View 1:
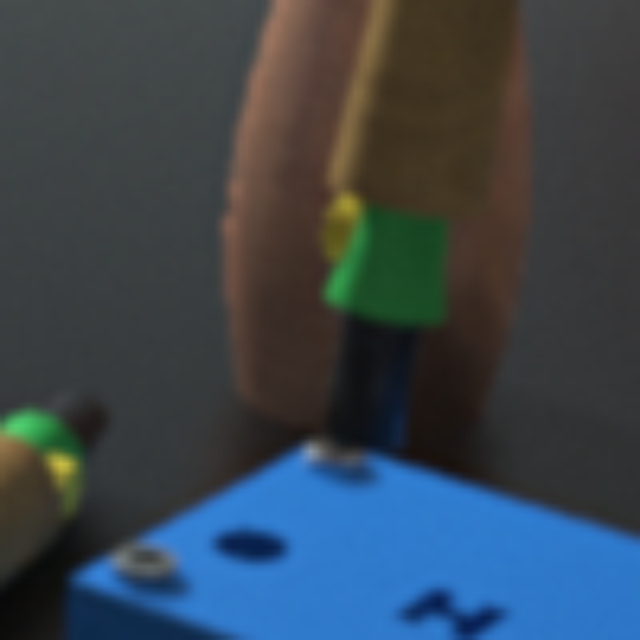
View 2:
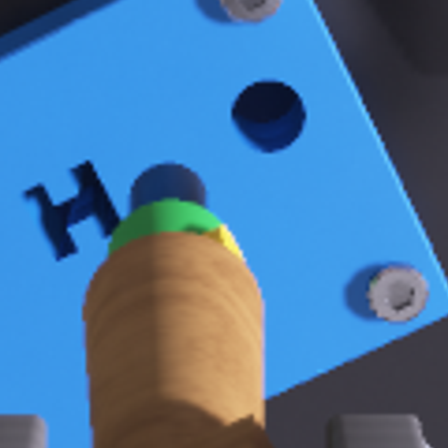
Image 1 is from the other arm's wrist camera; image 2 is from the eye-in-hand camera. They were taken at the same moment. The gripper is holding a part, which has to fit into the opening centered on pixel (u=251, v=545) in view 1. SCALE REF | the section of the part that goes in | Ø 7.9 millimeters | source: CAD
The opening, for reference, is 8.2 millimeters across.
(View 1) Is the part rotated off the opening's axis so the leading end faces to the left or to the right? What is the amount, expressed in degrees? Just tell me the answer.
5.6° left
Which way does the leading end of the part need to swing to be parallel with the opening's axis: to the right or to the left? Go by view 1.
right
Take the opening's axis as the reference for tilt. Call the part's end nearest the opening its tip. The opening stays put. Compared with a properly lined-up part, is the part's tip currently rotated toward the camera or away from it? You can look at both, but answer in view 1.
The tip is rotated 5.6° toward the camera.
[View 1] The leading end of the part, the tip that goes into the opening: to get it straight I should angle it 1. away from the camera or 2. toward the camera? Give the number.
1
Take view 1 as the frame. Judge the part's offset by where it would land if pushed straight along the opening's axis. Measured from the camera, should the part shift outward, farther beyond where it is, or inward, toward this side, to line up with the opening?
Outward
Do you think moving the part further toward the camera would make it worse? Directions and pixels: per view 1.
Yes
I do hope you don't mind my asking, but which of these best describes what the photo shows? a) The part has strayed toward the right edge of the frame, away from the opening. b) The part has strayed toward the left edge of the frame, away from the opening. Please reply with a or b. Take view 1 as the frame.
a
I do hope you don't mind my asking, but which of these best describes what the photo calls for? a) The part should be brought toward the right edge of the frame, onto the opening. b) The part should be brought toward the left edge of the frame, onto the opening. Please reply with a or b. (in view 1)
b
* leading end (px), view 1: (358, 441)
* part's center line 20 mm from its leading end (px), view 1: (397, 251)
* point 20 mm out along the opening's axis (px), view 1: (266, 368)
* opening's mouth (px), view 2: (268, 116)
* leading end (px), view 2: (168, 197)
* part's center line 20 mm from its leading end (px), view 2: (171, 284)
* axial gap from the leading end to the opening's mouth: 15.5 mm
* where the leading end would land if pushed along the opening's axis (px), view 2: (169, 159)
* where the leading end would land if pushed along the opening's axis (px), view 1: (345, 580)
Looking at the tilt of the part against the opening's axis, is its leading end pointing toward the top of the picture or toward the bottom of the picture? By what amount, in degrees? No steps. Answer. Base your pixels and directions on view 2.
7.8° up
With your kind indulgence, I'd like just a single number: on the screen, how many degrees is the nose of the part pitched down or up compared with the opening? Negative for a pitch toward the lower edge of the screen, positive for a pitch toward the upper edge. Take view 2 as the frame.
+7.8°
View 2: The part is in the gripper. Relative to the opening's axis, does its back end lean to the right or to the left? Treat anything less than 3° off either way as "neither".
neither
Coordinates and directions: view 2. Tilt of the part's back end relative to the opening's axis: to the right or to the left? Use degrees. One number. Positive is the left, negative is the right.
-1.5
